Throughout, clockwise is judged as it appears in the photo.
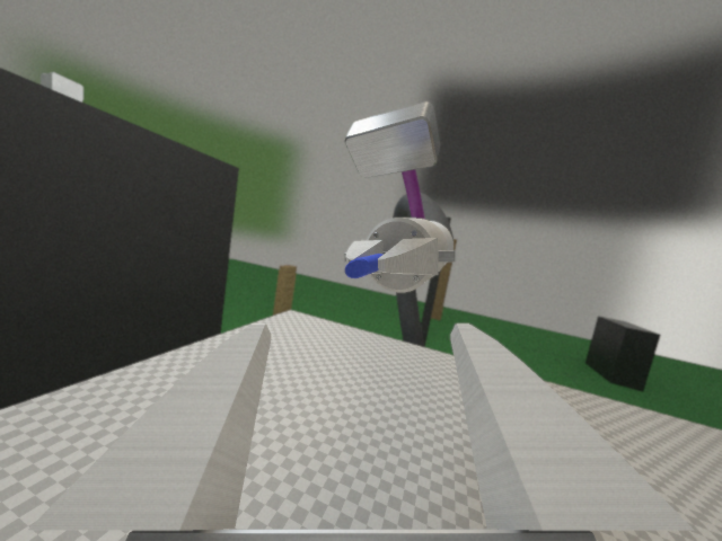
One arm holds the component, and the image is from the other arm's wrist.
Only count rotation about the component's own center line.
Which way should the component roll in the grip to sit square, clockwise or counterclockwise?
clockwise
